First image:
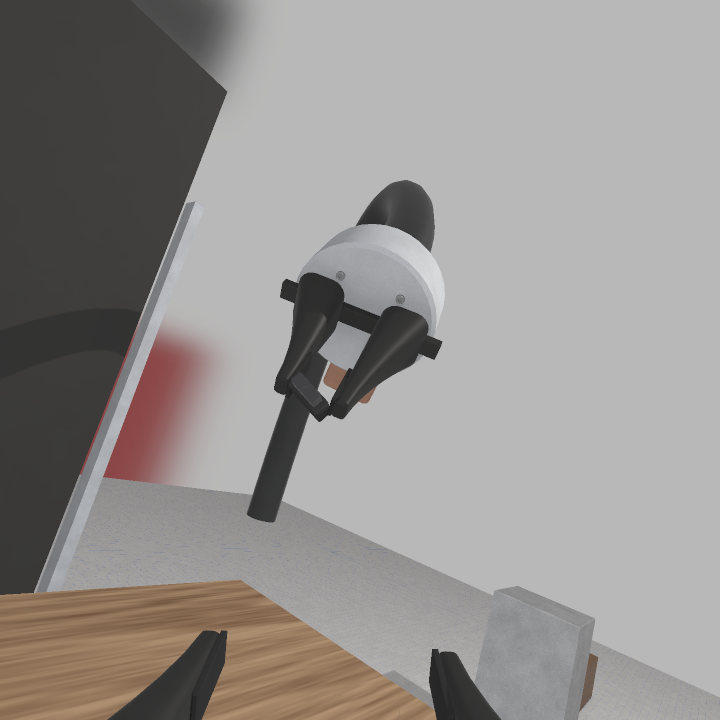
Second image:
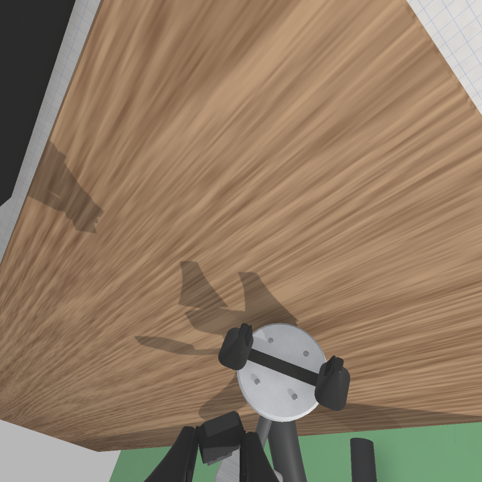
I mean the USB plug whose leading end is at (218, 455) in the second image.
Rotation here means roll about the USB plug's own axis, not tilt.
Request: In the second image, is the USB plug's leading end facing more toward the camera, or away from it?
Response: Away
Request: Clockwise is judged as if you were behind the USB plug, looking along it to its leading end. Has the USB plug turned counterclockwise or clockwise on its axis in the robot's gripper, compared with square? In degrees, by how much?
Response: 24° counterclockwise
